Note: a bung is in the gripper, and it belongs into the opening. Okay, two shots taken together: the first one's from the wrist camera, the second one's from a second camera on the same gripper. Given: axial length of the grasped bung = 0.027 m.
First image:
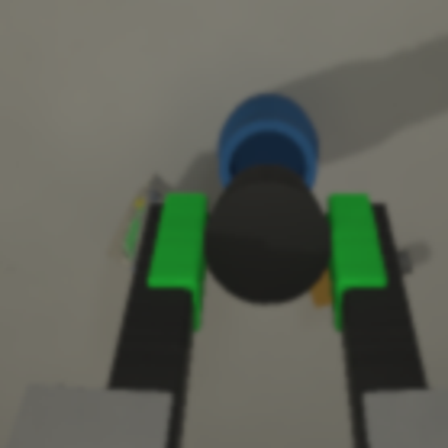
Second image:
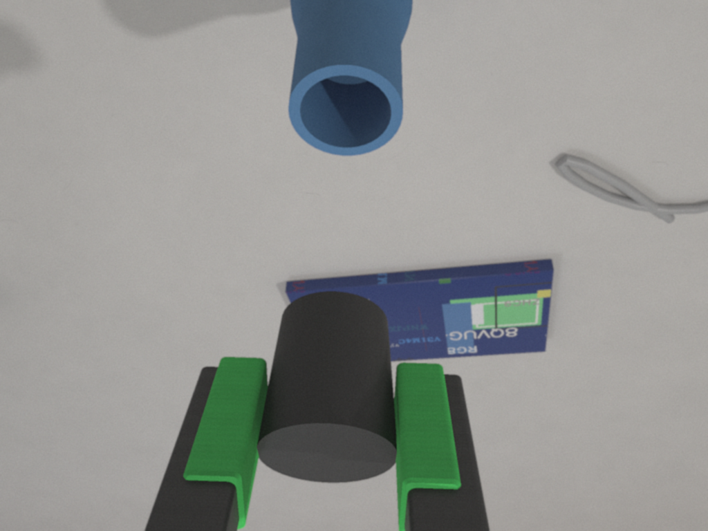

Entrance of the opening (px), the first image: (268, 168)
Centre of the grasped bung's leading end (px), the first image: (267, 210)
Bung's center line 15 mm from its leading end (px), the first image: (267, 228)
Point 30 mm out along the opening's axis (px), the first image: (267, 185)
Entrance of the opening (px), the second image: (345, 113)
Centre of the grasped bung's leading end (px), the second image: (334, 323)
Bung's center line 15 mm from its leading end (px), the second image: (330, 391)
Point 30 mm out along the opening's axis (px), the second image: (341, 200)
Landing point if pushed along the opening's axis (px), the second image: (345, 112)
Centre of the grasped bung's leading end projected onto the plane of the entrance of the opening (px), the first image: (268, 169)
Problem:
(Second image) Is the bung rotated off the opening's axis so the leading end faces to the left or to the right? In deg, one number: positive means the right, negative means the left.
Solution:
0.2
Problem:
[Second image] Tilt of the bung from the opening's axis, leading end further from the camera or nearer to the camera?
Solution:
Further
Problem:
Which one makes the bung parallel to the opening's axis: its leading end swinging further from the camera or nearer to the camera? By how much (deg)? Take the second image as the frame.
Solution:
2.5° nearer
